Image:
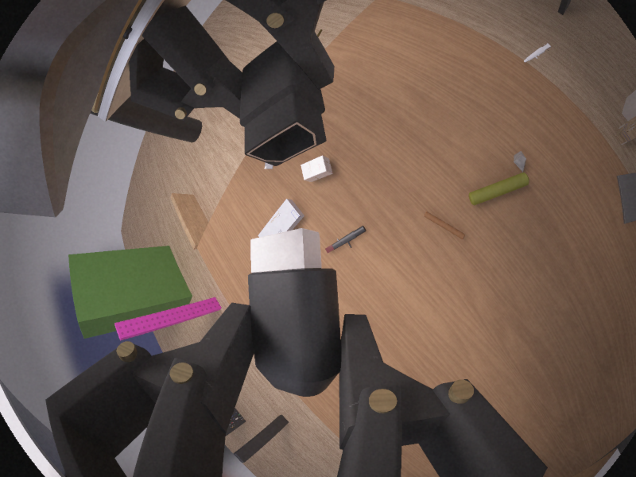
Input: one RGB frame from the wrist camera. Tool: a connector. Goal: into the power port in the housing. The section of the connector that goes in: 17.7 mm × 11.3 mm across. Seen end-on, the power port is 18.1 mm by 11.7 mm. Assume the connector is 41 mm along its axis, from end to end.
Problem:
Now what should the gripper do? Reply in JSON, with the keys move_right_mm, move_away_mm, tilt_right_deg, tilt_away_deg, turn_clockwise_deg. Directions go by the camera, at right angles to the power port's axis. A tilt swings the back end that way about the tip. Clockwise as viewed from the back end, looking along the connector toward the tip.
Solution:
{"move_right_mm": 1.9, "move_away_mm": -3.0, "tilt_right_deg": 5, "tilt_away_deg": 1, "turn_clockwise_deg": -1}
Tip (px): x=288, y=236
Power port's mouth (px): x=284, y=146
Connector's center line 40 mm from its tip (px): x=299, y=382
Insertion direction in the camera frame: [-0.15, -0.98, 0.15]
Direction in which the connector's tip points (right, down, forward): [-0.07, -0.98, 0.18]
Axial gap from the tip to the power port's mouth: 25.6 mm
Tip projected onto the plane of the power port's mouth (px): x=279, y=152
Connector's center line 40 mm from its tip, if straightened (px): x=312, y=379
